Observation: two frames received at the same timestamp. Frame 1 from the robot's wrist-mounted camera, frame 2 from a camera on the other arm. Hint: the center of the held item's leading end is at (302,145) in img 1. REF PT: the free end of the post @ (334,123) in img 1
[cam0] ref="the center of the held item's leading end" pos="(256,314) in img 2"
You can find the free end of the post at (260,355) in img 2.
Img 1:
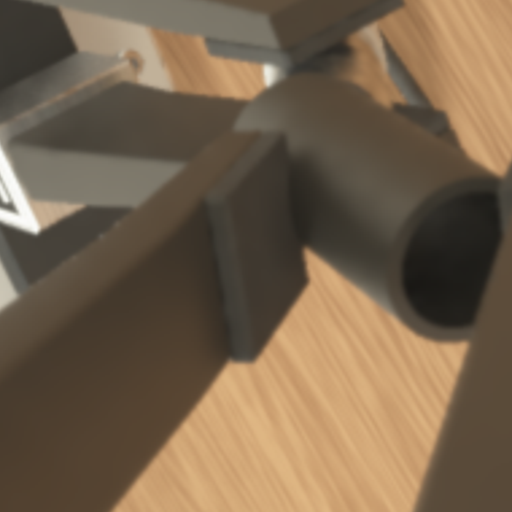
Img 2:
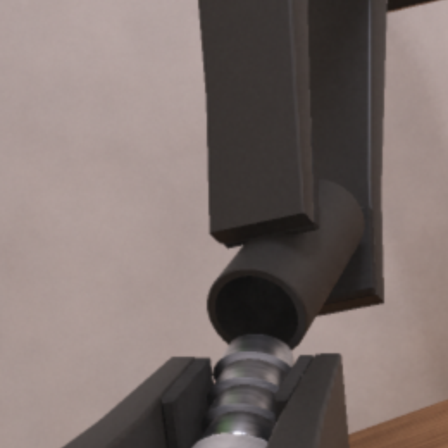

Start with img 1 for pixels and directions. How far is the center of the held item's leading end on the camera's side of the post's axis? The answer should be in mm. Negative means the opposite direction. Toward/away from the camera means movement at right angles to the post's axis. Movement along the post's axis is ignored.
-0.1
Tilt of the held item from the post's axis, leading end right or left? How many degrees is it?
21 deg left
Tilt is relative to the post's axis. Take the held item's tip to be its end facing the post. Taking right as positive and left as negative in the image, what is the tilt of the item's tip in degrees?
-21°
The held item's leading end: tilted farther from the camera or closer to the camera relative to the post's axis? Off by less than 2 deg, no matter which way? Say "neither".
neither
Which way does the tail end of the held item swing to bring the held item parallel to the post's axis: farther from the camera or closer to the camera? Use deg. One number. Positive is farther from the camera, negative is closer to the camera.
-1
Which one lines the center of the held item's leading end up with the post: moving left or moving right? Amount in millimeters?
3.6 mm right
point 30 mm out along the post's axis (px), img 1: (351,227)
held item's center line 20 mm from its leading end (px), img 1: (386,203)
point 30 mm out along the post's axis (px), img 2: (287,220)
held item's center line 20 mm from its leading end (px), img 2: (294,259)
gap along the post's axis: 5.3 mm
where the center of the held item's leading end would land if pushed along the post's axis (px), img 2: (251,340)
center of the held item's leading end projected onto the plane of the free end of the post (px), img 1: (300,128)
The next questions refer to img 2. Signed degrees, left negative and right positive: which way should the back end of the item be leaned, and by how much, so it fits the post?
-12°
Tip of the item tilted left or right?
Left
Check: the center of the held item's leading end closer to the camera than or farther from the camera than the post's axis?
closer
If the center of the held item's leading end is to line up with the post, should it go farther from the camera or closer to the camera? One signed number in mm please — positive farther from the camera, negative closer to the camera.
3.1
